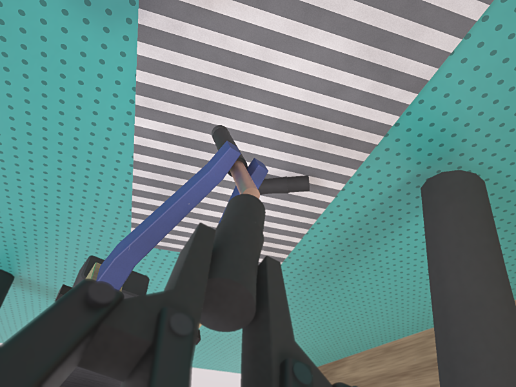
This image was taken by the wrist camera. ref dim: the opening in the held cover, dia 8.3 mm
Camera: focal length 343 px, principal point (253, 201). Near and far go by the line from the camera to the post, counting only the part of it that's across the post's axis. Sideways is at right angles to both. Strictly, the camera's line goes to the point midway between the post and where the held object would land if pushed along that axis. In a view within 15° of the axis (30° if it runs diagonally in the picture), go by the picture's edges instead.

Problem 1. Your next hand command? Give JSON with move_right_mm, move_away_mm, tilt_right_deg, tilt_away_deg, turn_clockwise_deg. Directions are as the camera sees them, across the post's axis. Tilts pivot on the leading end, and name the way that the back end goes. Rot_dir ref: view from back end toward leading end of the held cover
{"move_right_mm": 4.7, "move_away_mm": 0.5, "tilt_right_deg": 15, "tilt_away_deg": 10, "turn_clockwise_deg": 0}
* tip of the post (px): (251, 196)
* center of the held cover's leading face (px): (245, 211)
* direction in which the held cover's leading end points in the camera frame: [0.09, -0.40, 0.91]
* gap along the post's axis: 11 mm
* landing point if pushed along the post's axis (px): (240, 199)
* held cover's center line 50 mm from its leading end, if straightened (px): (282, 297)
